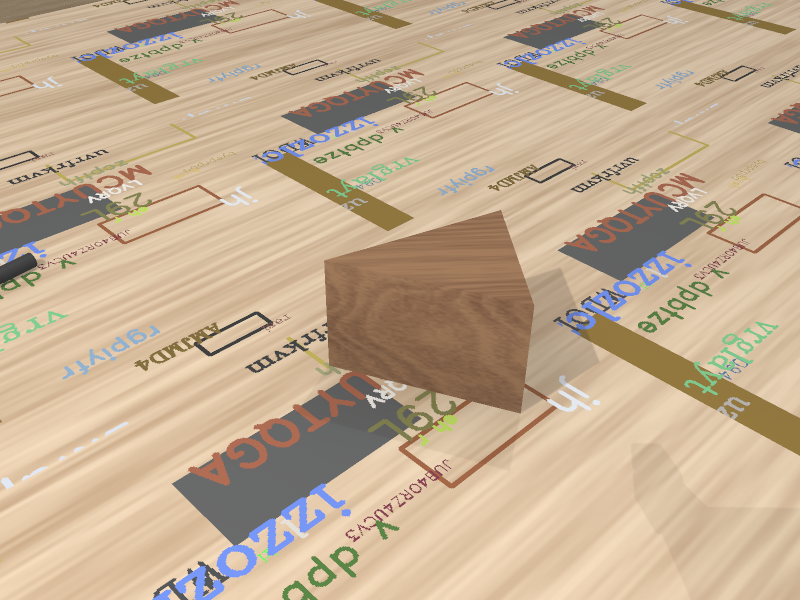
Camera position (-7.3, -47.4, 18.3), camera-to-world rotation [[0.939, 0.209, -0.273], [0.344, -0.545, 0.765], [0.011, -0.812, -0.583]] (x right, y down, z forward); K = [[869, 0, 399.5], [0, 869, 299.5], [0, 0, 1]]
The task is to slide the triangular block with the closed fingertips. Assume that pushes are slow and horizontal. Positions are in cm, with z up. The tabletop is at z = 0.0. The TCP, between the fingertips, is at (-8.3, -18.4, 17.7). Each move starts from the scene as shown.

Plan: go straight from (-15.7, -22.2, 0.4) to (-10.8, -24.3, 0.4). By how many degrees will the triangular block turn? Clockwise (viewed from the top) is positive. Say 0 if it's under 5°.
52

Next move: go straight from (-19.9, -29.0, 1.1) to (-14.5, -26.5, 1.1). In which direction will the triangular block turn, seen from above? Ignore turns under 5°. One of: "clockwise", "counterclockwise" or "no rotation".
no rotation
